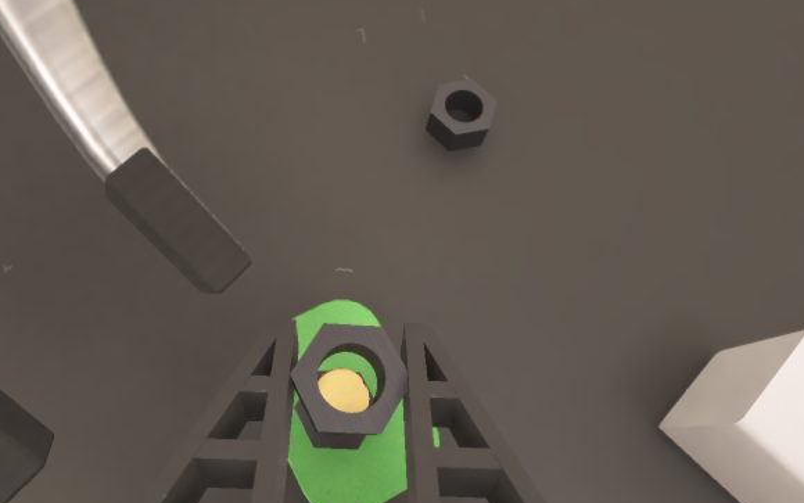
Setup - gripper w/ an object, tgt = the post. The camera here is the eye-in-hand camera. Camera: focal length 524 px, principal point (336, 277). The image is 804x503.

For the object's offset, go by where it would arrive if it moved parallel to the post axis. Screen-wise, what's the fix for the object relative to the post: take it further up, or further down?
Take it further down on the screen.
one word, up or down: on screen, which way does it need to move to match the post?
down
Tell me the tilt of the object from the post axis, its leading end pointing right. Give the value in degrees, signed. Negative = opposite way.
-4
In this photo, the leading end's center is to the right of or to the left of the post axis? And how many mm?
Right, 1.0 mm
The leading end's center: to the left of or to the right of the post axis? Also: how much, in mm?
Right, 1.0 mm
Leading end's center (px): (346, 383)
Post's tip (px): (340, 397)
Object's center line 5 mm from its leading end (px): (349, 379)
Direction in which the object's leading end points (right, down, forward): [-0.08, 0.30, 0.95]
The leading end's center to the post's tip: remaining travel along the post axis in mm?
Can't tell exactly from nearly end-on: roughly 0 to 9 mm. A look from the side would help.
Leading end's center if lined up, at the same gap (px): (340, 397)
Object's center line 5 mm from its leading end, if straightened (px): (347, 379)
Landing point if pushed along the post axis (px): (345, 383)
